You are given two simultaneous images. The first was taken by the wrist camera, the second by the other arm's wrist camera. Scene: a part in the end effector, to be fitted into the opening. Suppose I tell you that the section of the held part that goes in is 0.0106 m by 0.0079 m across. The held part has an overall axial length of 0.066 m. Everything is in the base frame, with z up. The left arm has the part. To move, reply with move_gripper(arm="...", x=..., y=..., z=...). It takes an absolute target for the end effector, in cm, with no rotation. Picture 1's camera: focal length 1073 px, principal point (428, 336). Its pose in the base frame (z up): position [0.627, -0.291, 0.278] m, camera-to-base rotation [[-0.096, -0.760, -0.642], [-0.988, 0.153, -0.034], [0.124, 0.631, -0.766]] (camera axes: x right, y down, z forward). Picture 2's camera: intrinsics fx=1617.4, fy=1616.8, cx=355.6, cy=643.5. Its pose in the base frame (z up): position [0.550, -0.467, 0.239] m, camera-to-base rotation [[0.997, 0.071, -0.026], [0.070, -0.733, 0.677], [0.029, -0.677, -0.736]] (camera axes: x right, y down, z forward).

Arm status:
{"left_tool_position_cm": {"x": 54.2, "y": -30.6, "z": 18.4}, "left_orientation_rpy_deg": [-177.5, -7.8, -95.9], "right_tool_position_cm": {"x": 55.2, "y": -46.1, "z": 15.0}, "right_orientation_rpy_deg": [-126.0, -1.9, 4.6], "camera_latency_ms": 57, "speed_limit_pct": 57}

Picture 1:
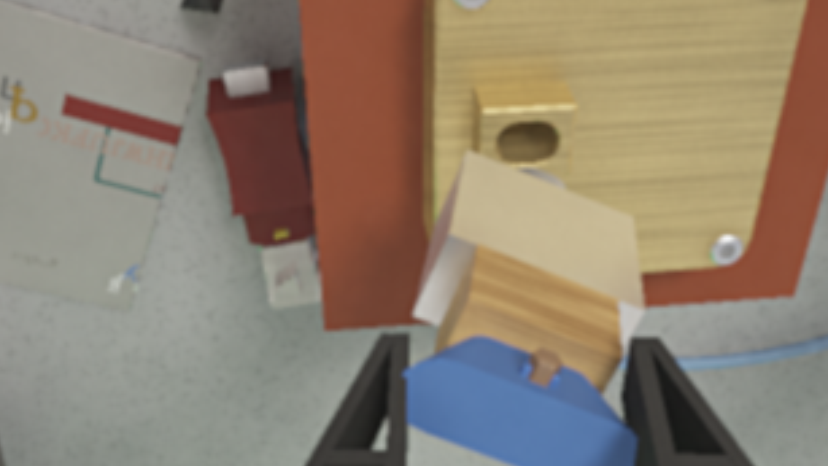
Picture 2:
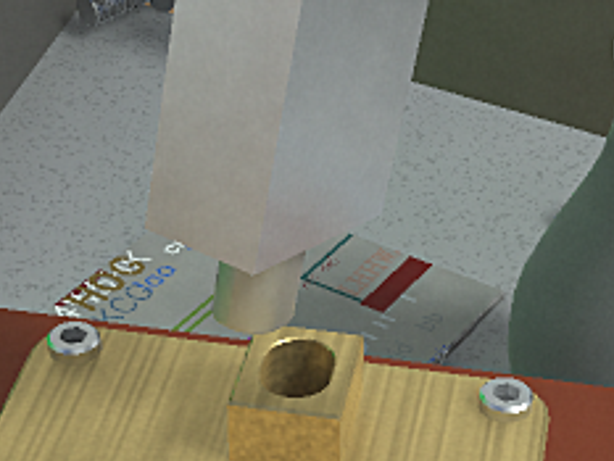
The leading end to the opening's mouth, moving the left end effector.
move_gripper(arm="left", x=54.7, y=-30.6, z=17.8)
